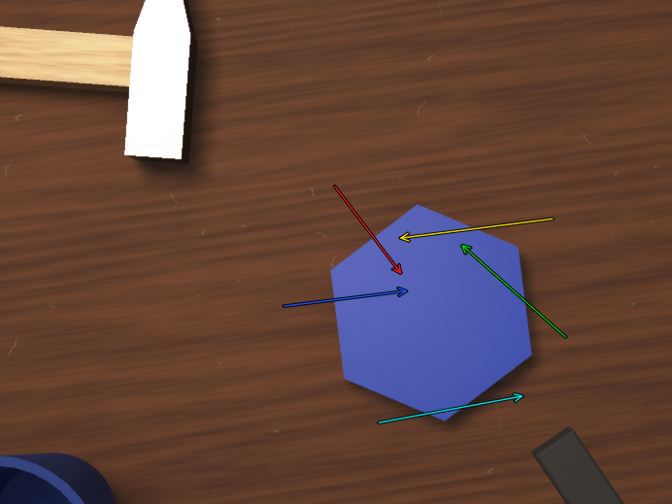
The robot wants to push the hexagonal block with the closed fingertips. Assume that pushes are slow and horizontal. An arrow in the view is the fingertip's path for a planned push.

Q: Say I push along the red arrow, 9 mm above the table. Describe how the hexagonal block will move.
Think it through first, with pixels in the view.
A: The push goes from [334, 186] to [400, 273].
In the view, it goes mostly down.
The center of mass is at [430, 312].
The push's line passes through the center of mass.
Pushing down, through the center of mass, slides it with almost no turn.
Answer: It slides along with almost no turn.
